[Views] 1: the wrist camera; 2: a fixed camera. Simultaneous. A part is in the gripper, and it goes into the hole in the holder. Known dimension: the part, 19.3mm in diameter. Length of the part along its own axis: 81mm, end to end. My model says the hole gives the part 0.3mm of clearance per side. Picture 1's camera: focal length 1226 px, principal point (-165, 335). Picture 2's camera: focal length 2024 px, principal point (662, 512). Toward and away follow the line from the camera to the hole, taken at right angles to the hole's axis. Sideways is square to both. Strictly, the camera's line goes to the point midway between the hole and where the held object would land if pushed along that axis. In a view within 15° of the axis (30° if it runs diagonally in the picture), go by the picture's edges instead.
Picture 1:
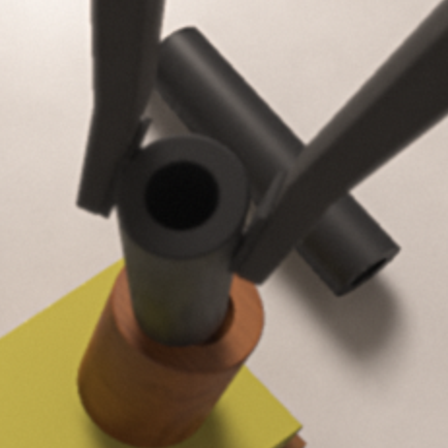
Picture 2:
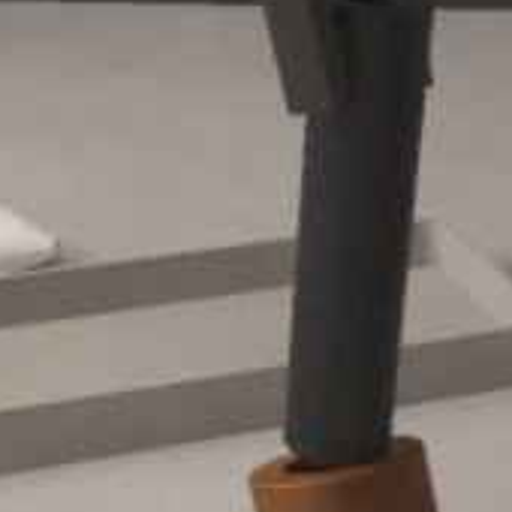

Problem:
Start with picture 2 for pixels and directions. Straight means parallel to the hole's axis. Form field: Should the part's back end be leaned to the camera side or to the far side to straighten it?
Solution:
The back end should be leaned 18° to the far side.
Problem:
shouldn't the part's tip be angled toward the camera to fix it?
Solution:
yes
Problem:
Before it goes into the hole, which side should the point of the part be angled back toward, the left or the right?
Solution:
It should be angled back toward the right.
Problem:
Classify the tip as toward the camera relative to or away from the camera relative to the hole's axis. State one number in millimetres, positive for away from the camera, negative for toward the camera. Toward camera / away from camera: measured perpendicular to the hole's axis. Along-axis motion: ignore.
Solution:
-3.4
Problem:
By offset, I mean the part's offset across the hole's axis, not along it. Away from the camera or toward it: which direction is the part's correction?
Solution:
Away from the camera.
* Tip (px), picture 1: (178, 302)
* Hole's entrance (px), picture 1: (188, 306)
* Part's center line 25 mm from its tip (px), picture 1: (179, 277)
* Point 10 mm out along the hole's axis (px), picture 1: (201, 282)
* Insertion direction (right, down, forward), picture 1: [-0.01, 0.46, 0.89]
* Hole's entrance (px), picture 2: (336, 459)
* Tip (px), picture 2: (337, 440)
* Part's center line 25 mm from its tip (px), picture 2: (347, 314)
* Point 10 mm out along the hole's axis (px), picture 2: (324, 406)
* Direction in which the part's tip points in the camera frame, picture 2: [-0.15, 0.86, 0.49]
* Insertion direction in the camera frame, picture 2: [0.17, 0.95, 0.26]
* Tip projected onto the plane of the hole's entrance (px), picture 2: (341, 461)
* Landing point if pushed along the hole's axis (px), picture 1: (173, 311)
